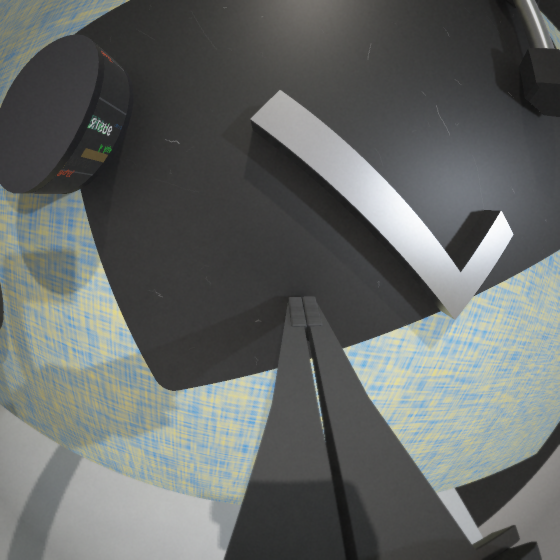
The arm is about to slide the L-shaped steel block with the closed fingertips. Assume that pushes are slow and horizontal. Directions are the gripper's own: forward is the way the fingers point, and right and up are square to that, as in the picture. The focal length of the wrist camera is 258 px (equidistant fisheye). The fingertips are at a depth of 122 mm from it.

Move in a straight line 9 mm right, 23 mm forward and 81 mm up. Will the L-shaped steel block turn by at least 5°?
Yes

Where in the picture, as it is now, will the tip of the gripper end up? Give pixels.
[321, 125]

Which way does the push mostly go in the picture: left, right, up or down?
up

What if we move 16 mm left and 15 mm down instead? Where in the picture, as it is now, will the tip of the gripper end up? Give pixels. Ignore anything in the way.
[268, 329]
